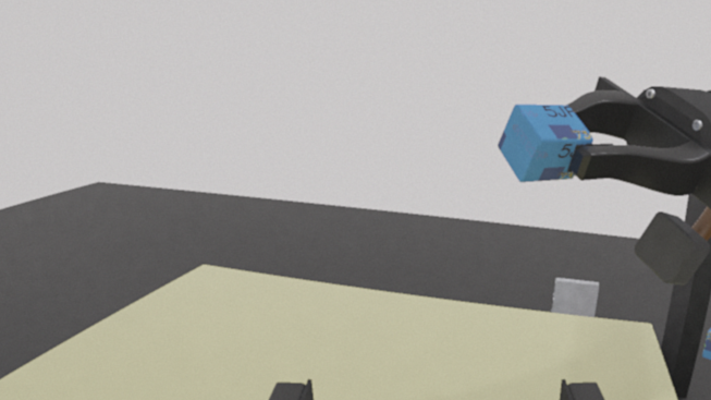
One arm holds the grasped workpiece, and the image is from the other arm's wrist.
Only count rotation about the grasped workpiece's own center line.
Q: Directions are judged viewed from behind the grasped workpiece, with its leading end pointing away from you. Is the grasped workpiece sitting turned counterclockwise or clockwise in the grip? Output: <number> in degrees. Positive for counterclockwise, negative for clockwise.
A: +12.0

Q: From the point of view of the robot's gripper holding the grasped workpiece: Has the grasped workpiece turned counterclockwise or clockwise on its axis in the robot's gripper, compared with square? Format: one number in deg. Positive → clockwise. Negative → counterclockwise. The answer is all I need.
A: -12.0

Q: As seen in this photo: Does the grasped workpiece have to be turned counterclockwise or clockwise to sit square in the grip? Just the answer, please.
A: Counterclockwise

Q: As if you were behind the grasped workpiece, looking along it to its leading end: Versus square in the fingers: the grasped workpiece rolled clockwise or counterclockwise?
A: Counterclockwise
